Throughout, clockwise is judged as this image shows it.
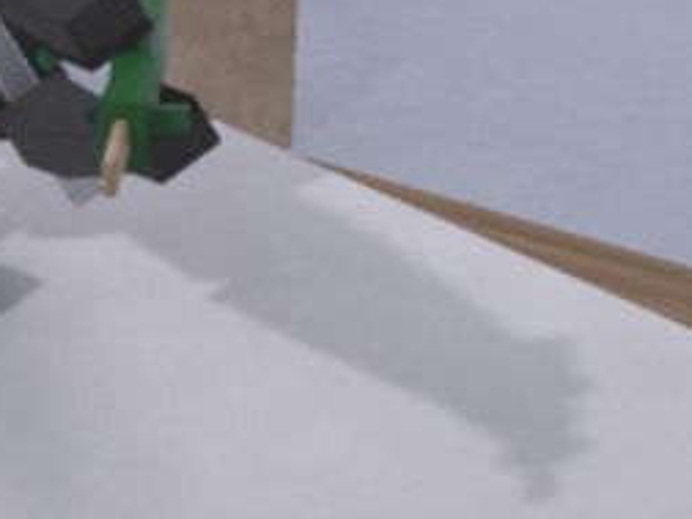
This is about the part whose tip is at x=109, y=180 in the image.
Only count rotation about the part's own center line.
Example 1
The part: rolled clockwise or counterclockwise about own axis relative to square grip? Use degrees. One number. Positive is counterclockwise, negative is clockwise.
-28.7

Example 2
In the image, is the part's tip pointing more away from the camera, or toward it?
toward

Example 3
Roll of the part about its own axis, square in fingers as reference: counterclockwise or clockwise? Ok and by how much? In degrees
28.7° clockwise
